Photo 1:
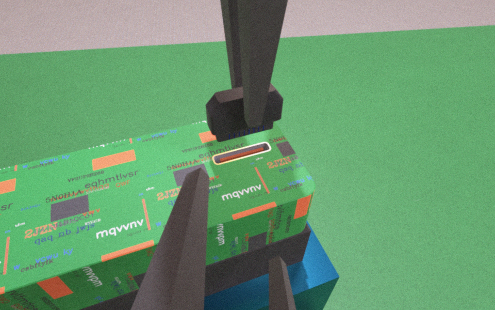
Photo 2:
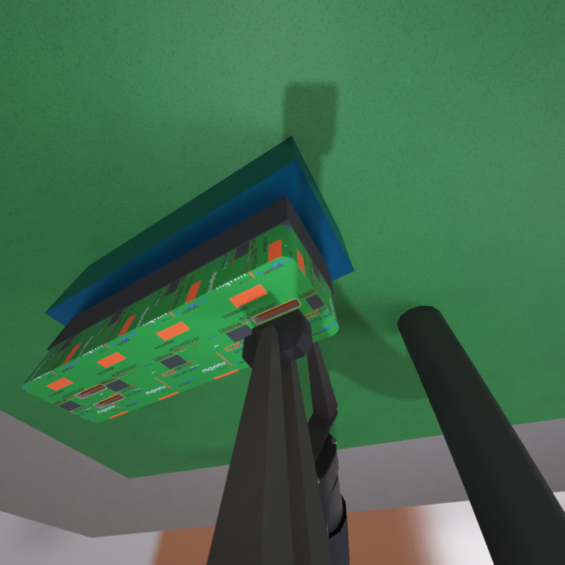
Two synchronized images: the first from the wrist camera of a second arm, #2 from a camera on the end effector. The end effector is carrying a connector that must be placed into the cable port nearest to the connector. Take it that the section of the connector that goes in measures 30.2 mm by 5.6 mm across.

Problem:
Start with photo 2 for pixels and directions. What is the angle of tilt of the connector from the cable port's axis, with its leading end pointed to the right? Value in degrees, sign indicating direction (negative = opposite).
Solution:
0.0
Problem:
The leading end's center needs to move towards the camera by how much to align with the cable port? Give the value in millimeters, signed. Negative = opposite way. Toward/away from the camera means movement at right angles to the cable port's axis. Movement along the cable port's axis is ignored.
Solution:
-3.8
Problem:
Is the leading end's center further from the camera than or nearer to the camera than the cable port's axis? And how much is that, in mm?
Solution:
Nearer, 3.8 mm
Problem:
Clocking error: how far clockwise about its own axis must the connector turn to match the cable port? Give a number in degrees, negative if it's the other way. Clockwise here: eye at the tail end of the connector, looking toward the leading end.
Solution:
0.0
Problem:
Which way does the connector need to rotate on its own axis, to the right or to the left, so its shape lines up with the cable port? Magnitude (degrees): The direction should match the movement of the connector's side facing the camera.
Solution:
0.0°
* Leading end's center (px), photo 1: [244, 132]
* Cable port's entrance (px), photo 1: [242, 153]
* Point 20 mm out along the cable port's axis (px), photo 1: [242, 124]
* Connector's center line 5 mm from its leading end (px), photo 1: [244, 124]
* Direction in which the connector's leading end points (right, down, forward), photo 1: [-0.01, 0.68, 0.73]
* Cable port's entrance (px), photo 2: [275, 311]
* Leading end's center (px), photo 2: [276, 321]
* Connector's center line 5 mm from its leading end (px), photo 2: [276, 328]
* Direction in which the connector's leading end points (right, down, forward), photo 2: [-0.01, -0.62, 0.79]
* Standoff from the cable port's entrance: 11.6 mm
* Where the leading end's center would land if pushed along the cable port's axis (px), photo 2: [276, 306]
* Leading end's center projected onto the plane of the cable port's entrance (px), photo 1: [244, 148]
